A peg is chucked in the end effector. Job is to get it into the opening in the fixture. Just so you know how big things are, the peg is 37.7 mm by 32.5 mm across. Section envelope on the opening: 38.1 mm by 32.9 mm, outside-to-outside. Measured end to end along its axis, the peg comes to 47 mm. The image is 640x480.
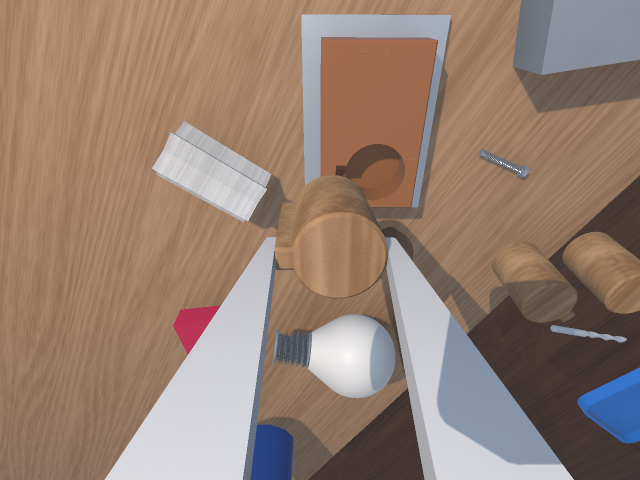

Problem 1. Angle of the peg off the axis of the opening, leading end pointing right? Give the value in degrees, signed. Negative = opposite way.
-4
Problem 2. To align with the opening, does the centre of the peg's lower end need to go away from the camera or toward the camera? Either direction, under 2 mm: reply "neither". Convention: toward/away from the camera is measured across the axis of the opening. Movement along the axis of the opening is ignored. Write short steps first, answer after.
Leading end at (330, 209), opening at (375, 173)
Gap along the axis ≈ 42.6 mm
Pushed straight in, it lands at (328, 173)
Its miss has a component of 10.0 px toward the camera
Scale that way ≈ 1.7 px/mm
Offset = 10.0 / 1.7 = 5.9 mm
So: Away
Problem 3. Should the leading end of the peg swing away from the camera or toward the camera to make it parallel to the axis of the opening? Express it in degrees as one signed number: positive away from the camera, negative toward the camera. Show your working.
Leading end at (330, 209)
30 mm back along its center line: (336, 237)
If it were straight, that would be at (333, 247)
The difference has a component of 8.3 px toward the camera
At about 2.24 px/mm, that's 8.3 / 2.24 = 3.7 mm
Its rear end leans asin(3.7 / 30) = 7° that way, so its leading end points away from the camera
So: -7
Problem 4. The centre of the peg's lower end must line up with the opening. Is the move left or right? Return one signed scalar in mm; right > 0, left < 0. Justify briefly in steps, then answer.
Leading end at (330, 209), opening at (375, 173)
Gap along the axis ≈ 42.6 mm
Pushed straight in, it lands at (328, 173)
Its miss has a component of 45.4 px left
Scale that way ≈ 1.84 px/mm
Offset = 45.4 / 1.84 = 24.7 mm
So: 24.7
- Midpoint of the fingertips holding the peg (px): (330, 242)
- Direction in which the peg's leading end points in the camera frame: [-0.04, -0.42, 0.91]
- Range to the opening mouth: 20.2 cm
